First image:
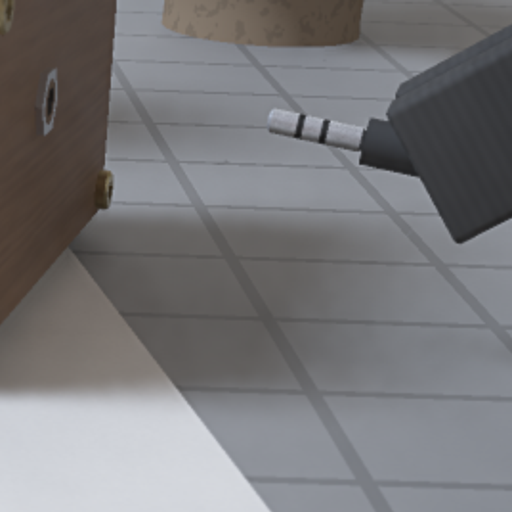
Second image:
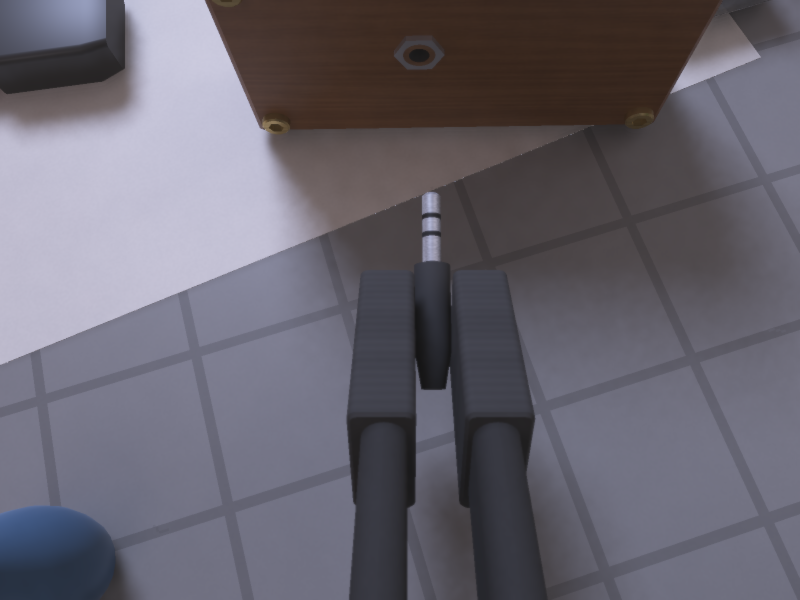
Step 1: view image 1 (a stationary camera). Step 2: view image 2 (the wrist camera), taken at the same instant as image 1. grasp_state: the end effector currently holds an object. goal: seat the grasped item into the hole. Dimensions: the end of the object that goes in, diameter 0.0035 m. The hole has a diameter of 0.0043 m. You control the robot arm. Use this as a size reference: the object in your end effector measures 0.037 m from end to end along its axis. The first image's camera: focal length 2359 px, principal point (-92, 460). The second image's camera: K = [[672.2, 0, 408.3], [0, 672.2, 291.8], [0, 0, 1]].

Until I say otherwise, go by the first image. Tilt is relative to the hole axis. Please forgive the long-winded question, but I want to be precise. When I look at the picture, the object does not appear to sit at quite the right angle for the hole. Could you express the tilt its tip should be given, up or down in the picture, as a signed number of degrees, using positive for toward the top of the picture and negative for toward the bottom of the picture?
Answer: -7°

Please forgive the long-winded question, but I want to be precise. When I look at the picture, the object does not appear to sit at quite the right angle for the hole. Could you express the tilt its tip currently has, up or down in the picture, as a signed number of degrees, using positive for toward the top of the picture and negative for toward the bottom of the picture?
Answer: +7°

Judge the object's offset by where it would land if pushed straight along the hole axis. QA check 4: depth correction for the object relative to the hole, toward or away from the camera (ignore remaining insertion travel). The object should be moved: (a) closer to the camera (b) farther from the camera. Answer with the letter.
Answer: a

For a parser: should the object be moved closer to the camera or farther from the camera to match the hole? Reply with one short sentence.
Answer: It should be moved closer to the camera.

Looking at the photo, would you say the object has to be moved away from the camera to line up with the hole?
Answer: No
